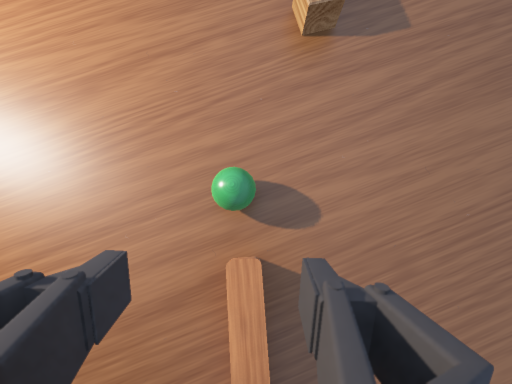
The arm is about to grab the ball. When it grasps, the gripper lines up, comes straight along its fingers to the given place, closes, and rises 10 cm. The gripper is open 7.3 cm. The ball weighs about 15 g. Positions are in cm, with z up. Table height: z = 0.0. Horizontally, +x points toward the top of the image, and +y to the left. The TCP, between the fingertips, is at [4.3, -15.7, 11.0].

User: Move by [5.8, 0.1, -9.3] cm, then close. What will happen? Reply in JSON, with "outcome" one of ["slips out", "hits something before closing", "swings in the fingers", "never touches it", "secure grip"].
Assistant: {"outcome": "secure grip"}

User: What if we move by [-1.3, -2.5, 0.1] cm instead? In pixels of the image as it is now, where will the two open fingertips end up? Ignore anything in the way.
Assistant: [185, 309] and [360, 316]

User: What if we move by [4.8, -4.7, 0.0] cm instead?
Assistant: [240, 168] and [396, 174]

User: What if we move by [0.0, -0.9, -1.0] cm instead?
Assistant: [158, 273] and [315, 279]

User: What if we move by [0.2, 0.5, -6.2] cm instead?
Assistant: [167, 260] and [275, 264]

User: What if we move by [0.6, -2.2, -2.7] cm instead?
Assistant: [195, 256] and [331, 262]

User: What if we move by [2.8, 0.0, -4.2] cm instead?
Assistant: [167, 218] and [286, 223]

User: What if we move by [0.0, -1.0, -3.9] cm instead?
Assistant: [179, 266] and [305, 271]

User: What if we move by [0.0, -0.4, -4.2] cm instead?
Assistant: [172, 266] and [295, 271]
